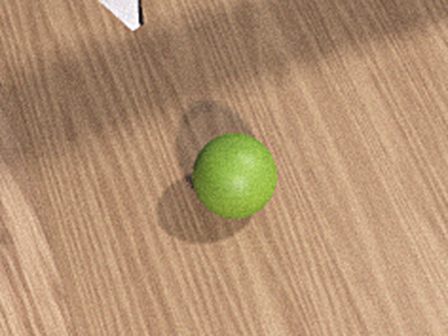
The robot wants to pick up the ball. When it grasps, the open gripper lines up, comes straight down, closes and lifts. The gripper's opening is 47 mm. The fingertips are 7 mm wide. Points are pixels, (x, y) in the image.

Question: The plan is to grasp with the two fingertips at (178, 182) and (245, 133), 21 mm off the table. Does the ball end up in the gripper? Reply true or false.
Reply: false
